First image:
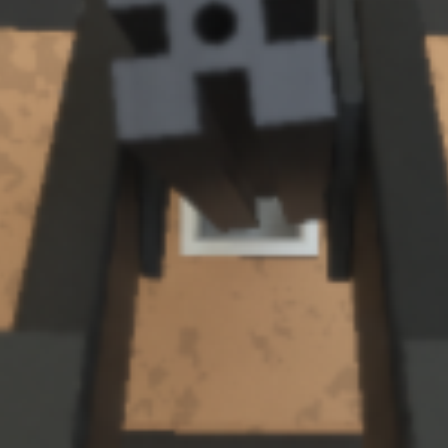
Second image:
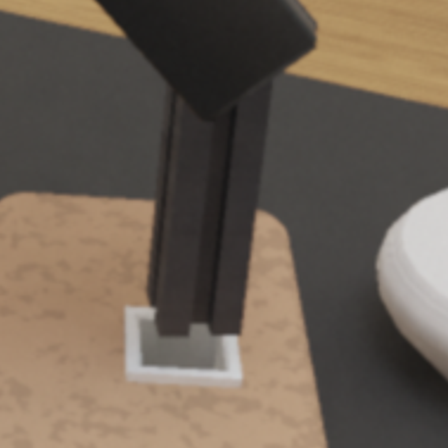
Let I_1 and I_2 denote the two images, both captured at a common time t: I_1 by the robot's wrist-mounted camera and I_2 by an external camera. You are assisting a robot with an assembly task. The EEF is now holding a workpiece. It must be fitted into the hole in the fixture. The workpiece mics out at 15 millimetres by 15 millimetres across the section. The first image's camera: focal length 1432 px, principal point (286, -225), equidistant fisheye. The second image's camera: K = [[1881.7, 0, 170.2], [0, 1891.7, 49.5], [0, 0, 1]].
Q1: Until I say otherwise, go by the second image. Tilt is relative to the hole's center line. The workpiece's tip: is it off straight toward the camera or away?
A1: Toward, by 3°.

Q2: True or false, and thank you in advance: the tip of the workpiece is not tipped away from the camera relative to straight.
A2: True

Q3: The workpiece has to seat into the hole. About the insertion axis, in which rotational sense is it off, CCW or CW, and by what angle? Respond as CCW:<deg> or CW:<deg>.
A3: CCW:7

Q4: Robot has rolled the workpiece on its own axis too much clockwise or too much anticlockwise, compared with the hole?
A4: anticlockwise

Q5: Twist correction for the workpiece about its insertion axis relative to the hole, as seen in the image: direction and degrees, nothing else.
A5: clockwise 7°

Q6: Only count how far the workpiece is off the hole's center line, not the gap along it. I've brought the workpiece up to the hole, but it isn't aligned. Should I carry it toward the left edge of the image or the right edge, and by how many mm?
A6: The left edge, 1 mm

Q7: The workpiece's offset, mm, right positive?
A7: 1 mm

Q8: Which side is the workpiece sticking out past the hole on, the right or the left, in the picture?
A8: right

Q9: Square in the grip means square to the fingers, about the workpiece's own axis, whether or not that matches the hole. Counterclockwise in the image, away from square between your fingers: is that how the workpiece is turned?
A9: Yes

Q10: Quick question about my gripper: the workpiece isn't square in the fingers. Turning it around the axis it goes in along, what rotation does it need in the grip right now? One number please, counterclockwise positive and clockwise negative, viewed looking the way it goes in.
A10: -7°

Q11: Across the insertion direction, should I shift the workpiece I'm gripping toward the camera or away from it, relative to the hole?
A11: I should shift it away from the camera.

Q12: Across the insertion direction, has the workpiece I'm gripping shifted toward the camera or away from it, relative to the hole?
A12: It has shifted toward the camera.
